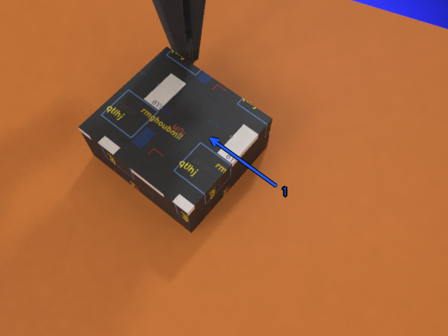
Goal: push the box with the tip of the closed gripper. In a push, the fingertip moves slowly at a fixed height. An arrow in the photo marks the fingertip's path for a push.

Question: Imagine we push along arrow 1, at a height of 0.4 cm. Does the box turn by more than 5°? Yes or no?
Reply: Yes
